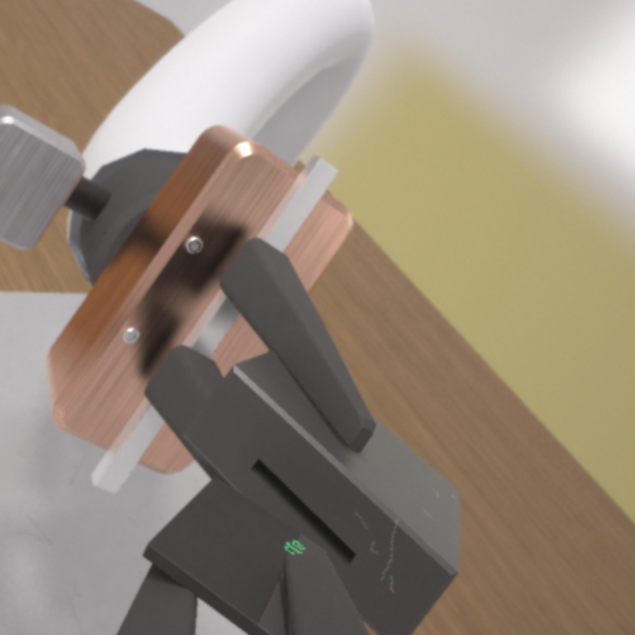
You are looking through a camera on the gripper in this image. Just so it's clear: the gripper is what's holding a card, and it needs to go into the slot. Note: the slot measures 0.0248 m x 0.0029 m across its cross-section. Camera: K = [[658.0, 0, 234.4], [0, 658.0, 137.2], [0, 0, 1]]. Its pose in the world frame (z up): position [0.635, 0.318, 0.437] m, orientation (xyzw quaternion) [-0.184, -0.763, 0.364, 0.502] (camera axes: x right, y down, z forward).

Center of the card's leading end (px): (267, 517)
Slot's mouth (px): (301, 510)
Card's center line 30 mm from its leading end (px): (217, 594)
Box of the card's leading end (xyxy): [210, 475, 327, 561]
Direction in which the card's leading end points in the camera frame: [0.28, 0.18, 0.94]
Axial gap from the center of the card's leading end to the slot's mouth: 9.4 mm
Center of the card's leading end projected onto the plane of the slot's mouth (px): (280, 501)
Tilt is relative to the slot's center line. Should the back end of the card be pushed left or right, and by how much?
Left, 2°
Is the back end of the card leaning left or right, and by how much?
Right, 2°
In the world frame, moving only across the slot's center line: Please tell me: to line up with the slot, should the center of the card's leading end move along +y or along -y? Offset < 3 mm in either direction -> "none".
+y
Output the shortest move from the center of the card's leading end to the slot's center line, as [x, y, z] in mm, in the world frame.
[-0.4, 3.8, 2.4]
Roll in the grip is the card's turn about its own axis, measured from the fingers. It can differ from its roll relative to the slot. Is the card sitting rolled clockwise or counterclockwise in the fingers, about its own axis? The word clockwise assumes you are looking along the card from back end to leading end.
Clockwise
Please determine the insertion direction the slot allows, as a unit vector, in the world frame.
[-0.99, 0.00, -0.16]
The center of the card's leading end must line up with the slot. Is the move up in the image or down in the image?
Down
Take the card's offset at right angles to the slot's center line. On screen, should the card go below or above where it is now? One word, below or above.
below
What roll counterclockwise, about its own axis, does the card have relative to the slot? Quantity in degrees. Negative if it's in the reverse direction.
+11
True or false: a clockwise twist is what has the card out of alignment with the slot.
False
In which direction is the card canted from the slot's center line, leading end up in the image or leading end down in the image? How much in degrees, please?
Up, 2°
